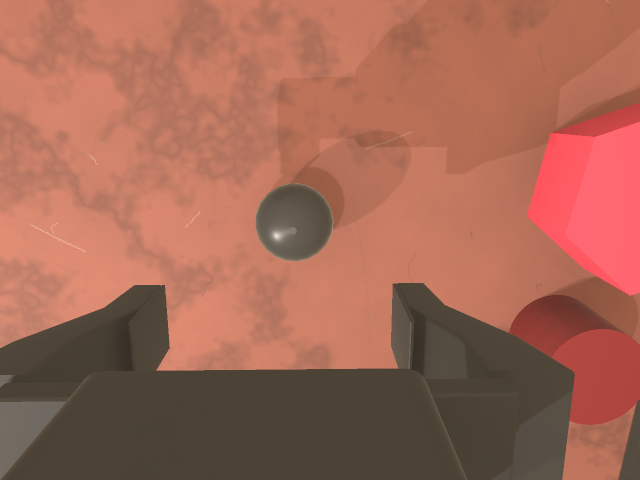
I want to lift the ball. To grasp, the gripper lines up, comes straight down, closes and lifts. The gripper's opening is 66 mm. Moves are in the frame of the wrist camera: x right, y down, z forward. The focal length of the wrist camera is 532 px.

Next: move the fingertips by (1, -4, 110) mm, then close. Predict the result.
It slips out as the fingers close.

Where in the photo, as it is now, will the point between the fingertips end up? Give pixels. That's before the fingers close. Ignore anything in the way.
(297, 275)

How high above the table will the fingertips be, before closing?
23 mm

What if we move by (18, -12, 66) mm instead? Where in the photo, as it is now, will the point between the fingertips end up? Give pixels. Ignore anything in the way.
(334, 265)

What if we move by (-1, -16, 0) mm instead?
(274, 260)
